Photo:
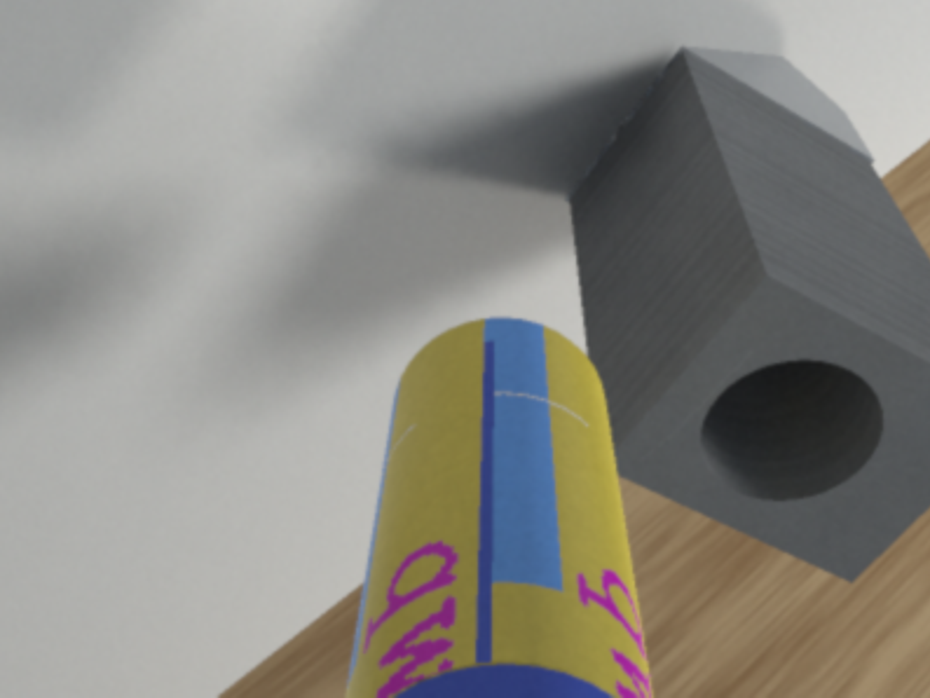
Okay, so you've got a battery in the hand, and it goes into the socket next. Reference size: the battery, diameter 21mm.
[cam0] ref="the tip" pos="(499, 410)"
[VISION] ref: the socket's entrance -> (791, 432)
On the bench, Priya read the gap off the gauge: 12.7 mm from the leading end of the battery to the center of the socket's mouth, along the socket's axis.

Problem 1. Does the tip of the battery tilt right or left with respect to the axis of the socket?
Left
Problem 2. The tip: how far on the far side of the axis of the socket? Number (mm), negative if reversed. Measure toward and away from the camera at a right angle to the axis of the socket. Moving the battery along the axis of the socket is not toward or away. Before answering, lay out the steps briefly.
Tip at (499, 410), socket at (791, 432)
Gap along the axis ≈ 12.7 mm
Pushed straight in, it lands at (498, 324)
Its miss has a component of 157.8 px to the near side
Scale that way ≈ 6.81 px/mm
Offset = 157.8 / 6.81 = 23.2 mm
So: -23.2
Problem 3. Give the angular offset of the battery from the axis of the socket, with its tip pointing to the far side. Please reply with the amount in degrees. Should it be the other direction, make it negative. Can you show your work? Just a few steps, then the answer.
Tip at (499, 410)
20 mm back along its center line: (499, 562)
If it were straight, that would be at (500, 593)
The difference has a component of 28.8 px to the near side
At about 8.85 px/mm, that's 28.8 / 8.85 = 3.3 mm
Its back end leans asin(3.3 / 20) = 9° that way, so its tip points to the far side
So: 9
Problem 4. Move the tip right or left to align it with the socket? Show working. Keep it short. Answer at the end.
Tip at (499, 410), socket at (791, 432)
Gap along the axis ≈ 12.7 mm
Pushed straight in, it lands at (498, 324)
Its miss has a component of 267.5 px left
Scale that way ≈ 8.78 px/mm
Offset = 267.5 / 8.78 = 30.5 mm
So: Right
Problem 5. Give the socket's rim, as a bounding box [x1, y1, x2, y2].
[700, 360, 883, 500]
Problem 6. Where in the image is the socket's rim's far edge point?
(800, 499)
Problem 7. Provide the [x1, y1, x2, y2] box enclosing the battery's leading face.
[393, 315, 604, 501]
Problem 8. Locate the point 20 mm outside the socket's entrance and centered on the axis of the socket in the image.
(843, 585)
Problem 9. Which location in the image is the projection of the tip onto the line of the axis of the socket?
(822, 524)
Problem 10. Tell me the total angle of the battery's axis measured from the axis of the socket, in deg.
10
